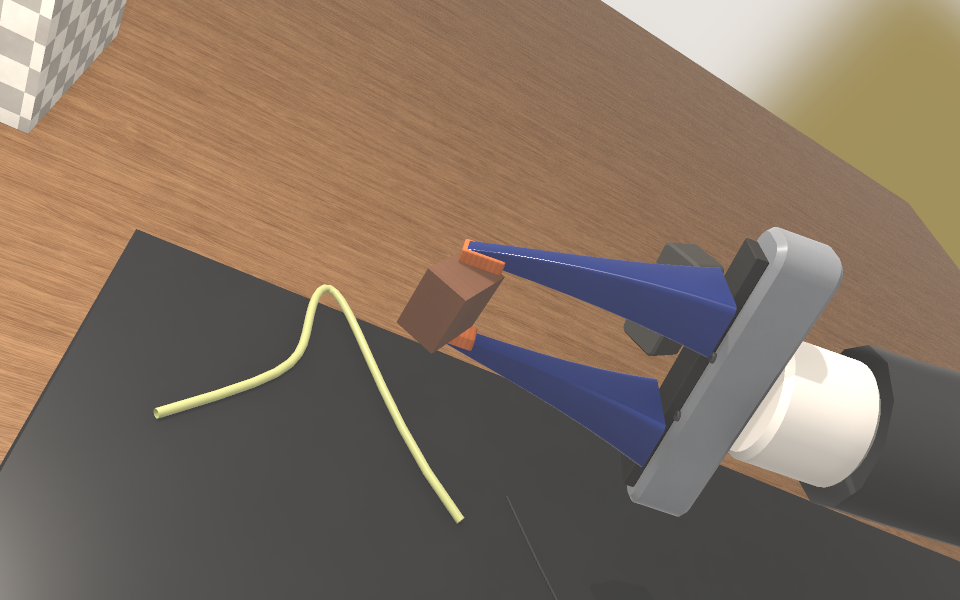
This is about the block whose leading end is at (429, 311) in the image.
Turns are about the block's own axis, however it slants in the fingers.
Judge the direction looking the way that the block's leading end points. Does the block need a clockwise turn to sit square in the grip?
yes
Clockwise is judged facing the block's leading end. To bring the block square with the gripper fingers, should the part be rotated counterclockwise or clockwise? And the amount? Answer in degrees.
11.0° counterclockwise
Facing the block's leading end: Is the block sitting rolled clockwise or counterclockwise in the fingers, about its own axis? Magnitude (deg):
11.0° clockwise
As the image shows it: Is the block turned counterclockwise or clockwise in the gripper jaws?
clockwise
